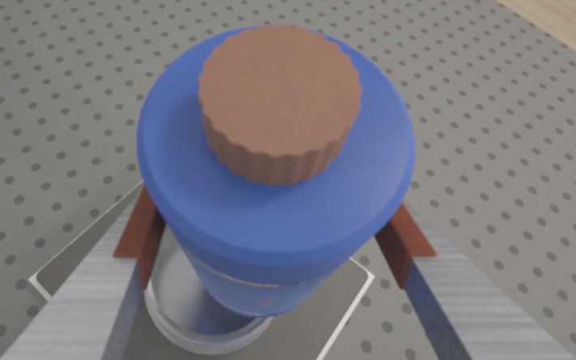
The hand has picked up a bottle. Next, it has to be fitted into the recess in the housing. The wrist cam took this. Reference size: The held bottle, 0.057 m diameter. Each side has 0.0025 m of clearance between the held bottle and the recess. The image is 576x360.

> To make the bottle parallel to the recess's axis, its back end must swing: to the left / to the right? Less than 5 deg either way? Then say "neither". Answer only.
neither
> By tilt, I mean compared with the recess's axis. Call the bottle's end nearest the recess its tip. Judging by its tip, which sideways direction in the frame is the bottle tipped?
Right
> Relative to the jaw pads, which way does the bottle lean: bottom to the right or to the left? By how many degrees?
0 deg
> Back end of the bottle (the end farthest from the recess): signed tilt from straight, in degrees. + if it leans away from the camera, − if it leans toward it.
-6°
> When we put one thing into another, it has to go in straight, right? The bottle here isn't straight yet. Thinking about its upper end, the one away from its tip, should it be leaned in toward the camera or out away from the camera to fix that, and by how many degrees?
Out away from the camera, 6 degrees.
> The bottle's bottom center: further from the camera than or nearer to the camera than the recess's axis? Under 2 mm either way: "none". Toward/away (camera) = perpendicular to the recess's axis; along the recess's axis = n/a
further
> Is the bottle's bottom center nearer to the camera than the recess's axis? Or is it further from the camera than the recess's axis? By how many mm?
6 mm further
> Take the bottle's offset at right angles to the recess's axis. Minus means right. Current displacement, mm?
-19 mm
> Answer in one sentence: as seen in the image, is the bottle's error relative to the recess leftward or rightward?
Its error is rightward.
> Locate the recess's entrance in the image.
(214, 265)
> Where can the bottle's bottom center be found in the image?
(258, 251)
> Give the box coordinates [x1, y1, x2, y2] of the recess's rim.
[150, 207, 277, 334]
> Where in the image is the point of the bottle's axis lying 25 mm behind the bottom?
(260, 235)
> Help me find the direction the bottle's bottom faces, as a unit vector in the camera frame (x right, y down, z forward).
[0.01, 0.45, 0.89]
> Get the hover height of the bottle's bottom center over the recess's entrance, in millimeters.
17
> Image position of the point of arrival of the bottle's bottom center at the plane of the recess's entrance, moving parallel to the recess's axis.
(254, 262)
